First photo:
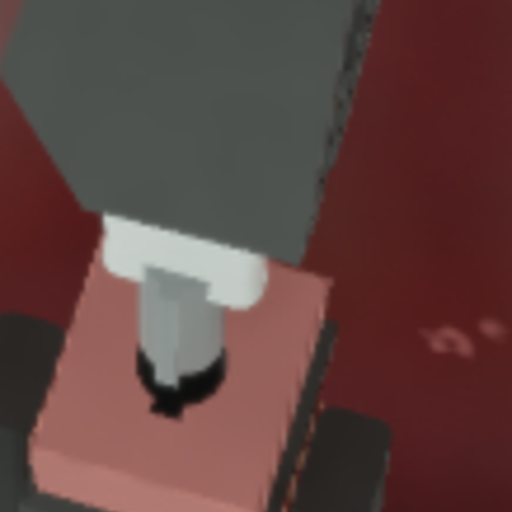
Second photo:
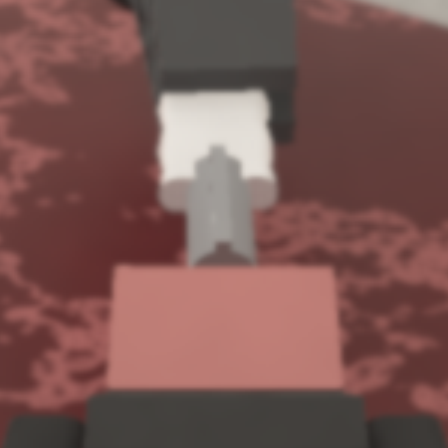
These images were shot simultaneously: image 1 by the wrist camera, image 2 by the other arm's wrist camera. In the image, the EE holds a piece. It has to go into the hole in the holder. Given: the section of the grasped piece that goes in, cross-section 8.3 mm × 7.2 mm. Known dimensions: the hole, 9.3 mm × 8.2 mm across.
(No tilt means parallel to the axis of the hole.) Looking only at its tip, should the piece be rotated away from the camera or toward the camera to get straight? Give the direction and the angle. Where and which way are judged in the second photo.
Away from the camera, 8°
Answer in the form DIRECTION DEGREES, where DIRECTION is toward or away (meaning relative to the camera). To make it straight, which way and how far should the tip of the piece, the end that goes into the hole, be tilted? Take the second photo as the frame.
away 8
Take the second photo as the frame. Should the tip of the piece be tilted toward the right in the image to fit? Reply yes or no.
no
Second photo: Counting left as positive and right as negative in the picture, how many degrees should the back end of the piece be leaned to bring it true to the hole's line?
-2°
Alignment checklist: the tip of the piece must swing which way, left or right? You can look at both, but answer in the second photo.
left
